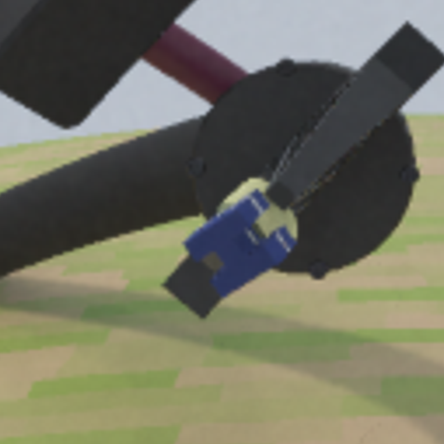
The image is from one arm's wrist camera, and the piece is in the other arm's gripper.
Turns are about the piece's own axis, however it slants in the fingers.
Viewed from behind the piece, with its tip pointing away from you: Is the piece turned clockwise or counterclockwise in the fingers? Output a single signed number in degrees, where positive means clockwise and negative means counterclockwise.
-15
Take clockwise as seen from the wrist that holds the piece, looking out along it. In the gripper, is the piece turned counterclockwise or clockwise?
counterclockwise
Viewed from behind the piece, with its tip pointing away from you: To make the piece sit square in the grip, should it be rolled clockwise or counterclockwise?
clockwise
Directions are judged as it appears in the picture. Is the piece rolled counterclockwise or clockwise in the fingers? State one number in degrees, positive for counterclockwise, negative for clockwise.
-15
